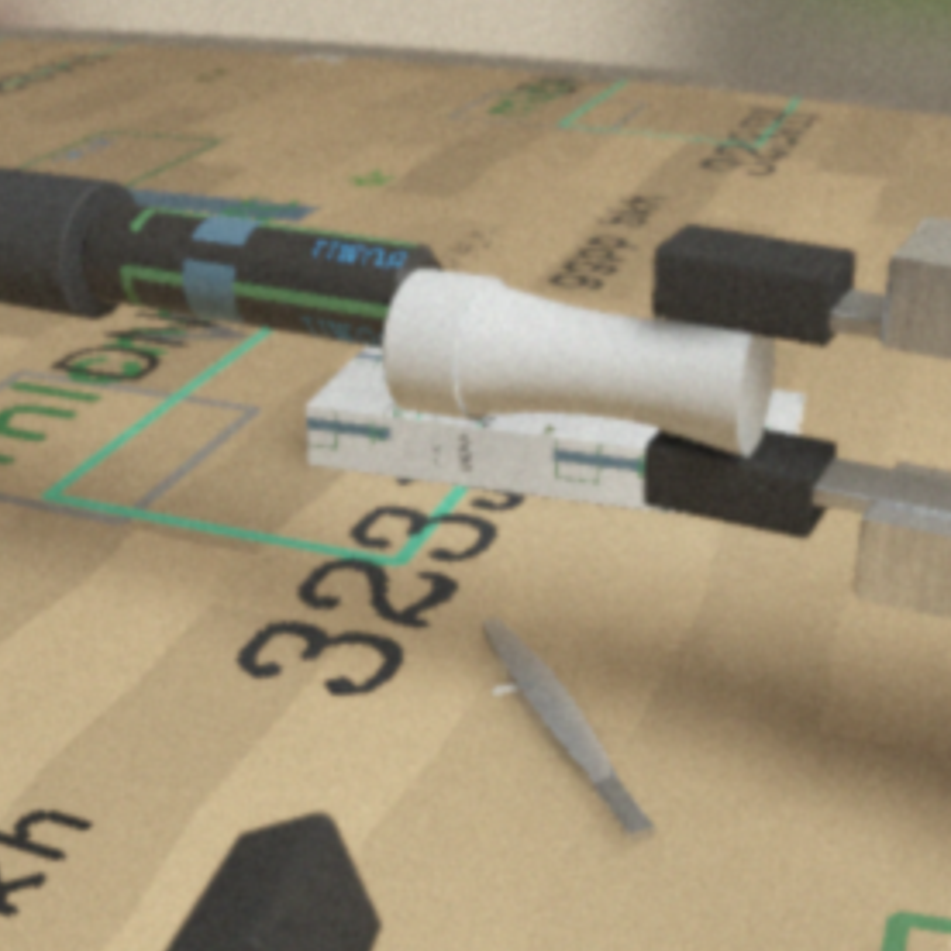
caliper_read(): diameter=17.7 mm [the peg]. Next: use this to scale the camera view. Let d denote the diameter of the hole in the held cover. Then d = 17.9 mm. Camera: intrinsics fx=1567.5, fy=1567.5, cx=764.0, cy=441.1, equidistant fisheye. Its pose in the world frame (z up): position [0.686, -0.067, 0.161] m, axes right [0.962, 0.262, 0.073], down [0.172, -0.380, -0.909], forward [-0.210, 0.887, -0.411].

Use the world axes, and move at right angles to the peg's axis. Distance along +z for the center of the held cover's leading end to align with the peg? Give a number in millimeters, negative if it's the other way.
5

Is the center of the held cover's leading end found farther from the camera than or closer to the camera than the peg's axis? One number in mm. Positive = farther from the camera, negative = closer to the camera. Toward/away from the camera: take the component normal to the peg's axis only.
-3

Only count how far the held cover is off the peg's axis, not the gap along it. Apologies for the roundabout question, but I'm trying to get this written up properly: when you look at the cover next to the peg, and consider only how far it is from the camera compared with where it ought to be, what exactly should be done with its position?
Move it farther from the camera

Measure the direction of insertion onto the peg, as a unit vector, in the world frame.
[-1.00, 0.00, 0.00]

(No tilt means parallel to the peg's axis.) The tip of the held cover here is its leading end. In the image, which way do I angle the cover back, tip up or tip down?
Tip up

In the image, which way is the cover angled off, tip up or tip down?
Tip down

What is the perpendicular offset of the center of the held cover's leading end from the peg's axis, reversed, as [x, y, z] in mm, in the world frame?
[0.0, 5.2, 4.9]

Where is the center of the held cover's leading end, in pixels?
(415, 340)

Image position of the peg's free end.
(426, 300)

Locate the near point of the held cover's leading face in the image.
(383, 336)

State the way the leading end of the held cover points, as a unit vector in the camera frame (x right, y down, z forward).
[-0.96, -0.14, 0.22]

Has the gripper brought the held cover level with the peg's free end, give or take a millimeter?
Yes

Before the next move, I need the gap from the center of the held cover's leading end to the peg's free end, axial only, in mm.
1

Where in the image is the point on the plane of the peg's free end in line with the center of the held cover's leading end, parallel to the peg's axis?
(412, 339)
